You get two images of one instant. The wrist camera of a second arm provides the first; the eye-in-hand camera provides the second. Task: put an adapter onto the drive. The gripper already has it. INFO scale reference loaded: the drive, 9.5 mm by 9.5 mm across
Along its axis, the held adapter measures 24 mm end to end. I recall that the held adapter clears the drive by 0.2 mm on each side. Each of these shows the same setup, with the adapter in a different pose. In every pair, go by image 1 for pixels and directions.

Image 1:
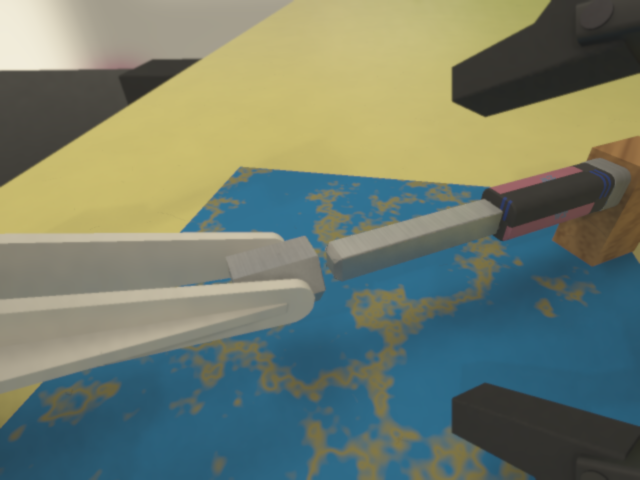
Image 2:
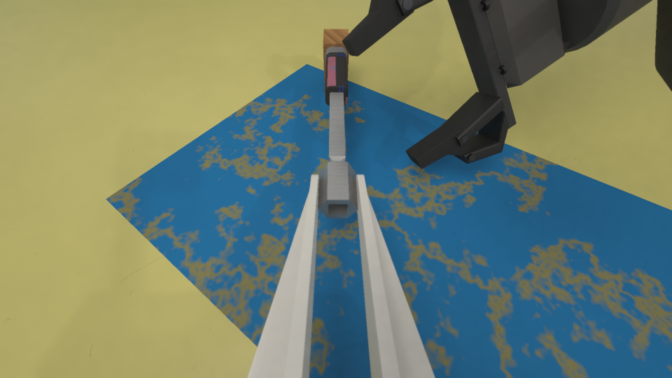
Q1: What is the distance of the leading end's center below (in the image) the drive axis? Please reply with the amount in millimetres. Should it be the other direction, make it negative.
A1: 0.0

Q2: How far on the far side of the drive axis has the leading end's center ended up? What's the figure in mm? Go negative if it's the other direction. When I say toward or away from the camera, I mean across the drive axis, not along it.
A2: 0.0

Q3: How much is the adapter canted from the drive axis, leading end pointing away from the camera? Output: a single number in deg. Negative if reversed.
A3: 0.0
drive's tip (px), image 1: (329, 263)
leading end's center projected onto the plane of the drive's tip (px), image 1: (329, 263)
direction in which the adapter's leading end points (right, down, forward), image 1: [0.92, -0.26, 0.28]

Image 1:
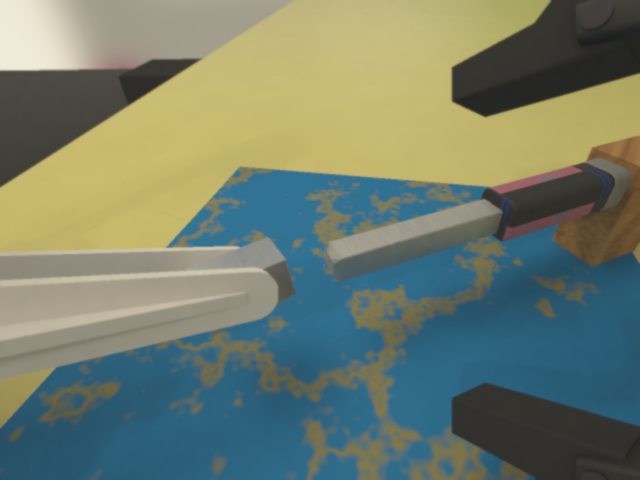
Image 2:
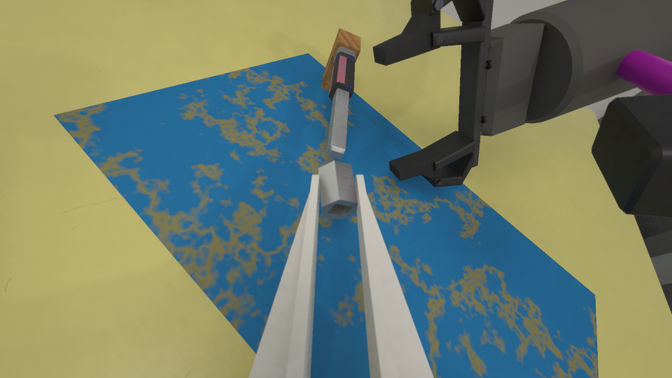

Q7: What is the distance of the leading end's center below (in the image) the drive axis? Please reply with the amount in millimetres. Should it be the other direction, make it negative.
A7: -2.5

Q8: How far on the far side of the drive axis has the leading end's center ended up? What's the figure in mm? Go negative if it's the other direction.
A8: -1.9

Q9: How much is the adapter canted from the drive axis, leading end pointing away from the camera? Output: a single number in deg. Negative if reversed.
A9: 7.6
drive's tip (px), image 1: (329, 263)
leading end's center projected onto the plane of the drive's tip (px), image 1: (329, 255)
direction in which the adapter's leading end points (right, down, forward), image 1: [0.84, -0.36, 0.40]
